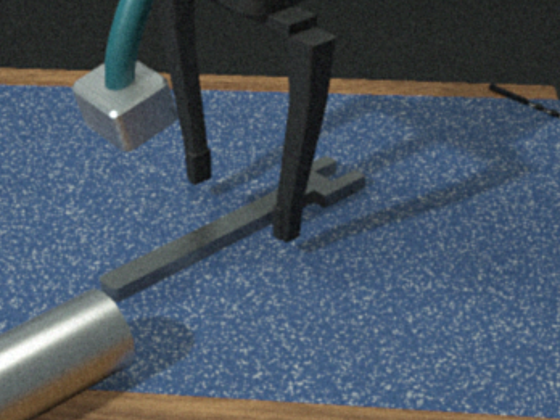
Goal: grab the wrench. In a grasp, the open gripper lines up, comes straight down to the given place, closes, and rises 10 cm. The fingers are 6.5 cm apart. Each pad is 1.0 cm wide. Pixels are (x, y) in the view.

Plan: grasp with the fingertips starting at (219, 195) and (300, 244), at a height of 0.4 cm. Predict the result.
It's held firmly, and lifts cleanly.
